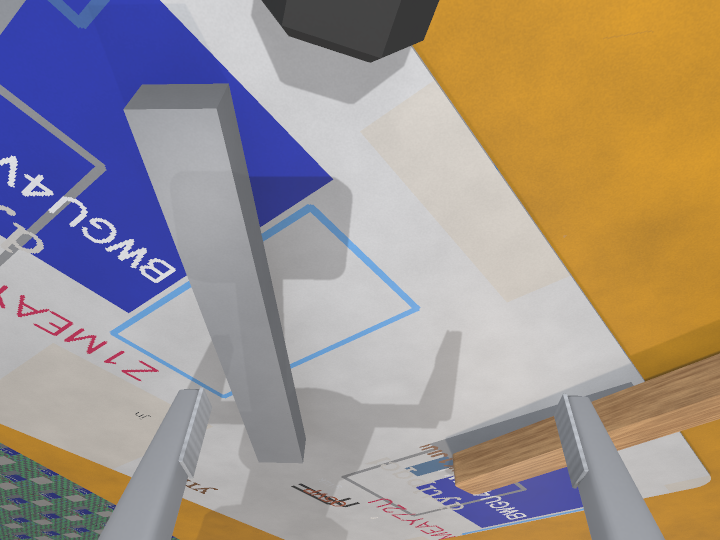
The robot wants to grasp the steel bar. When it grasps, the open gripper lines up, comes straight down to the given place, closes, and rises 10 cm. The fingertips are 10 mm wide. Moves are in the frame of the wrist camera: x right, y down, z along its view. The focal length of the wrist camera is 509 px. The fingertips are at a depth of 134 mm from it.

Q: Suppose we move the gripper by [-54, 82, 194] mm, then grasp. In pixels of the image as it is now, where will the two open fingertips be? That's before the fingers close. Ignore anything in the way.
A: [214, 448] and [355, 451]

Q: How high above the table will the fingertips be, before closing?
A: 9 mm

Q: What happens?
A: It swings in the fingers, since they grip too far from its center of mass.

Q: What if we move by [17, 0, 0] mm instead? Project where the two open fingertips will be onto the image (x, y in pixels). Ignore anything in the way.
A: [270, 397] and [622, 403]

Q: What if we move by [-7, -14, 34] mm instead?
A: [217, 330] and [495, 333]
